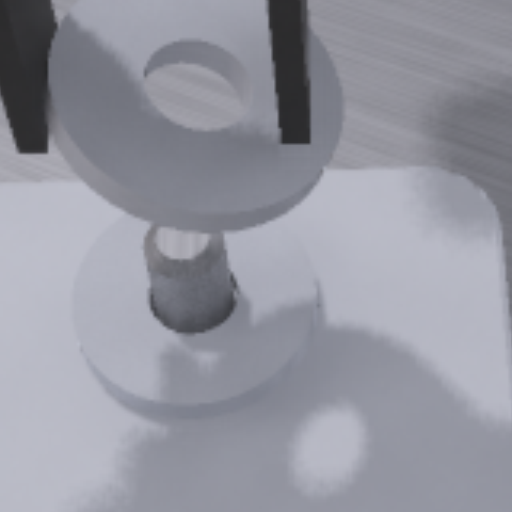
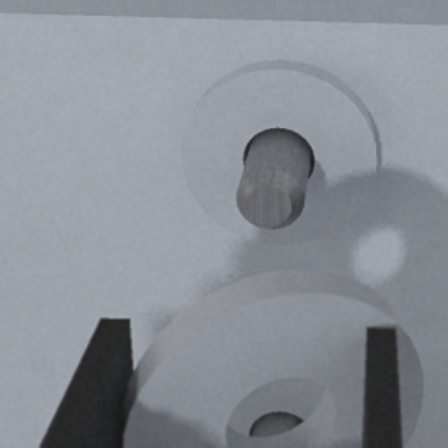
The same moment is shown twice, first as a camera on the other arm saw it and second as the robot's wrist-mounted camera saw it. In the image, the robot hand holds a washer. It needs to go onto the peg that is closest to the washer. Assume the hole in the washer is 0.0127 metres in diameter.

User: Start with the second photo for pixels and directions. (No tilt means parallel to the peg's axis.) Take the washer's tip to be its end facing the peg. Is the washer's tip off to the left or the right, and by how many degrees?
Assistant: The left, 18°
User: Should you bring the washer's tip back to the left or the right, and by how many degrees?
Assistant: The right, 18°
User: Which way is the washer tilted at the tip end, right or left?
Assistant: Left
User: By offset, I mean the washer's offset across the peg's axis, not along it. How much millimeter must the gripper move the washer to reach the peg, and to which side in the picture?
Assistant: 5.1 mm to the left
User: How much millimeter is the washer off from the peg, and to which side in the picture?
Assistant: 5.1 mm to the right
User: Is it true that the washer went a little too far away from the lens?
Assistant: Yes
